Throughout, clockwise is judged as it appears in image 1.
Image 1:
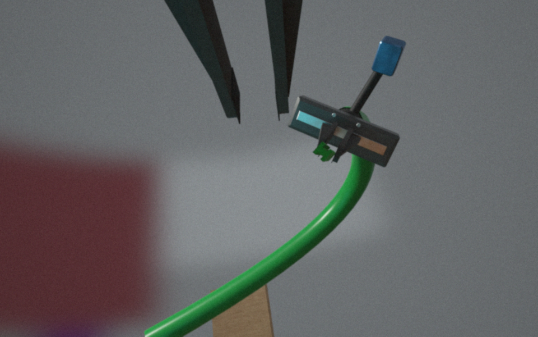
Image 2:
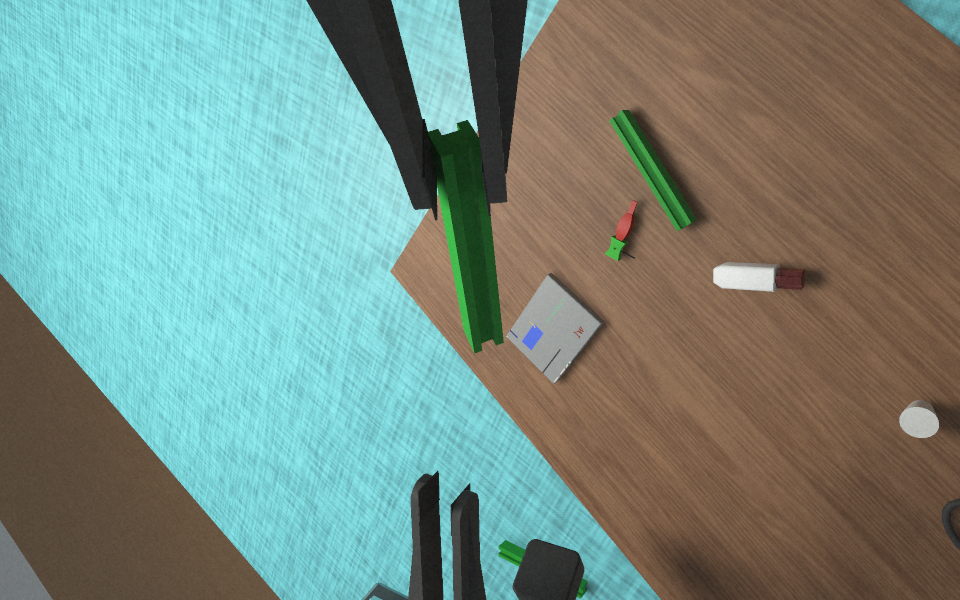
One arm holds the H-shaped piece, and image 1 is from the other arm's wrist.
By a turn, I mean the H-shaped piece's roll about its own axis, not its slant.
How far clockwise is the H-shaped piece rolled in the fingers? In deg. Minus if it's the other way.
20
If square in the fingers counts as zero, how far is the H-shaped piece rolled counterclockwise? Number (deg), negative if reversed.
-20
